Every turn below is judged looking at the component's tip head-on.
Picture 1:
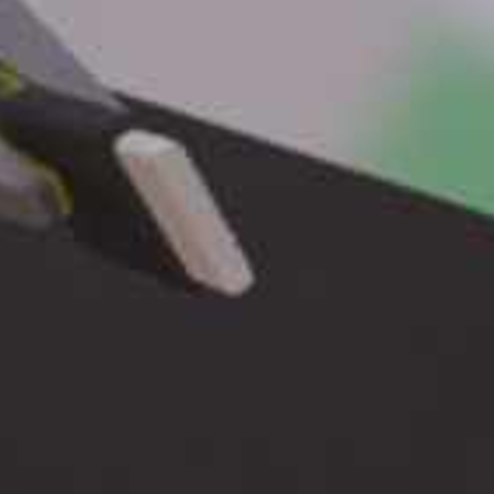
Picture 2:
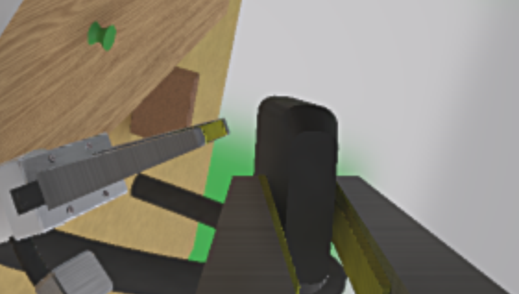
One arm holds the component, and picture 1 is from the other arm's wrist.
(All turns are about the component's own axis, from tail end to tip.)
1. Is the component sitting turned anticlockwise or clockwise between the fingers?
anticlockwise
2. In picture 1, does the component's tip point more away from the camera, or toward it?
toward
